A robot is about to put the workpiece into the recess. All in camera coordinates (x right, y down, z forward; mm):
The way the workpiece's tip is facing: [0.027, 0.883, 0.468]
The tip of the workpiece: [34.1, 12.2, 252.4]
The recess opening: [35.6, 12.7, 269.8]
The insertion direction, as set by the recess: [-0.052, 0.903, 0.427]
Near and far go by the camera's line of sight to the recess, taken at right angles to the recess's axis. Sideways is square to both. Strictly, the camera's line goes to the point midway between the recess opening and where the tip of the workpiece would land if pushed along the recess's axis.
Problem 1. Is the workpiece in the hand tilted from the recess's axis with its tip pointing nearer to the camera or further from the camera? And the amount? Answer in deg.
further, 3°

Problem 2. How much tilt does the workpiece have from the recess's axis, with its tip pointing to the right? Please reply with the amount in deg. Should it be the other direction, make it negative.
4

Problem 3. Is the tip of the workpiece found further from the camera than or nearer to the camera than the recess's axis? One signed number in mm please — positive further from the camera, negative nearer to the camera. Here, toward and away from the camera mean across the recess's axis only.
-15.6
